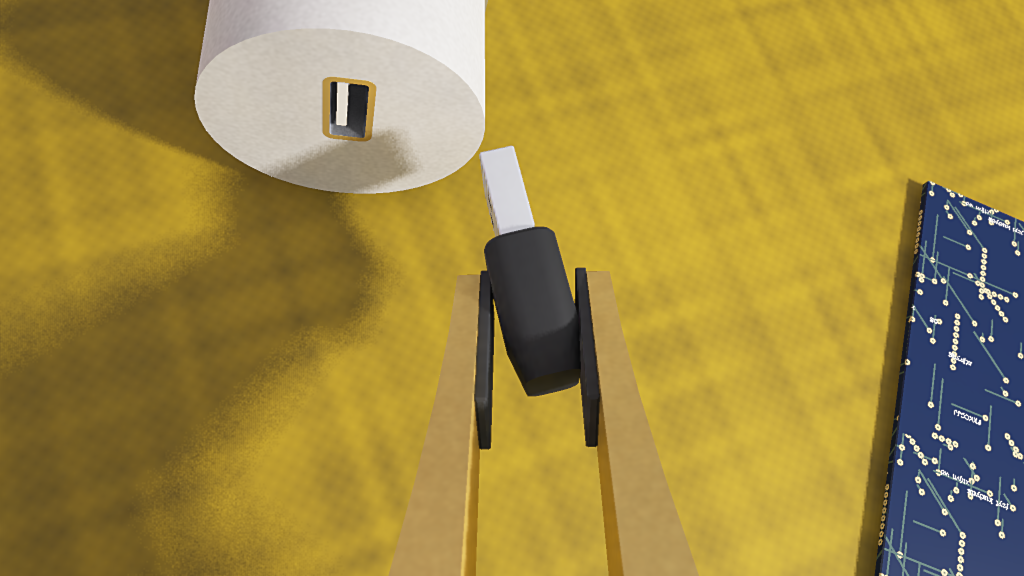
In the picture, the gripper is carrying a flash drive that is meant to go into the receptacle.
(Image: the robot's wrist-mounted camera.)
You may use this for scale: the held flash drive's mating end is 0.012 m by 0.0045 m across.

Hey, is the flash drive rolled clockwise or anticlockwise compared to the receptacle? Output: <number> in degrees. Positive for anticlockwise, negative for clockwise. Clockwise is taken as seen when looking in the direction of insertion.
+14

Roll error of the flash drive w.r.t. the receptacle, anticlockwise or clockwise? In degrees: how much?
14° anticlockwise

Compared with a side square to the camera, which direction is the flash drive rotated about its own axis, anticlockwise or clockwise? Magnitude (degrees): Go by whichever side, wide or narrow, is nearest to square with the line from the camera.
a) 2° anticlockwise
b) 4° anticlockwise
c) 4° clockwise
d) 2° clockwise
c

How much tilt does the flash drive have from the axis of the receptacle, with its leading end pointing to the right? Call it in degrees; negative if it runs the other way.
-13

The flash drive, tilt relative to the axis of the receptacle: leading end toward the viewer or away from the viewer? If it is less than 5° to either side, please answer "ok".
ok
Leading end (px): (498, 170)
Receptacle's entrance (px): (348, 111)
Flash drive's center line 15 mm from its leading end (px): (524, 272)
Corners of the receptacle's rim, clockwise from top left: (330, 80), (369, 85), (364, 138), (329, 134)
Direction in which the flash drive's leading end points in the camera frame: [-0.23, -0.92, 0.33]
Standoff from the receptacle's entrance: 9 mm
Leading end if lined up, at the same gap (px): (344, 165)
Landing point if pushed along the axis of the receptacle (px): (497, 116)
